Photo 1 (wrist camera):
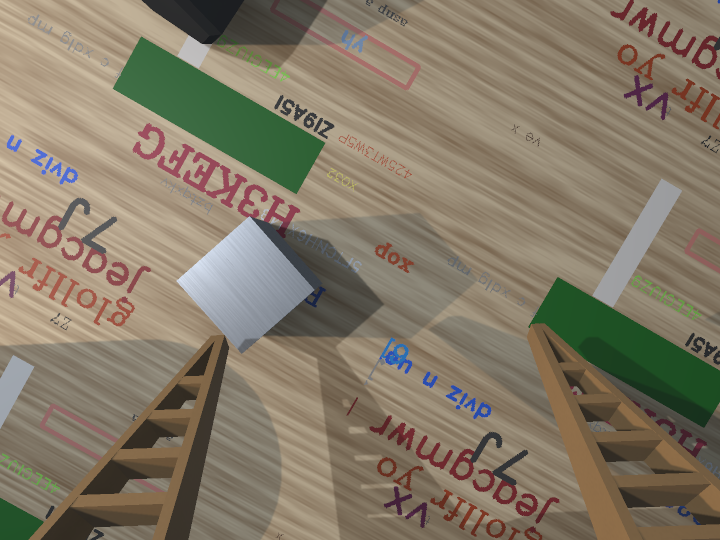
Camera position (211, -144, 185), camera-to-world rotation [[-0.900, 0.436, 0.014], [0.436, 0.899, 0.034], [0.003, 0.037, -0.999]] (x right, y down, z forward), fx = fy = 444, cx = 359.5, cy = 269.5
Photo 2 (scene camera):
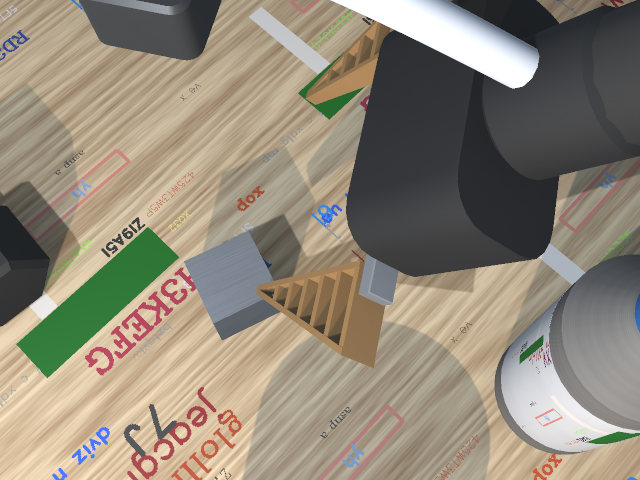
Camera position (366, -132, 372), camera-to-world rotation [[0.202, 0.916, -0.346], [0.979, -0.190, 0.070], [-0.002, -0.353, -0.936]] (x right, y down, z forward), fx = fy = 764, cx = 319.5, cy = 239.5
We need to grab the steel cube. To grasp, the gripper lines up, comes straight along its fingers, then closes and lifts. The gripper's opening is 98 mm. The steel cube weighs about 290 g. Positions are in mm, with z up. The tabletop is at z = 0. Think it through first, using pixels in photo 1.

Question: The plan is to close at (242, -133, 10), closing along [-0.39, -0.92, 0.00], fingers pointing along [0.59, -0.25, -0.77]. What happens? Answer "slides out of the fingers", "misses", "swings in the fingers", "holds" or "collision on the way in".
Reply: Open fingertips: (293, 187) and (307, 432)
Their height above the table: 10 mm
Way in: clear.
The fingers overlap it by 17 mm from their tips.
They meet a corner or a slope.
That's too steep for friction to hold.
Answer: slides out of the fingers
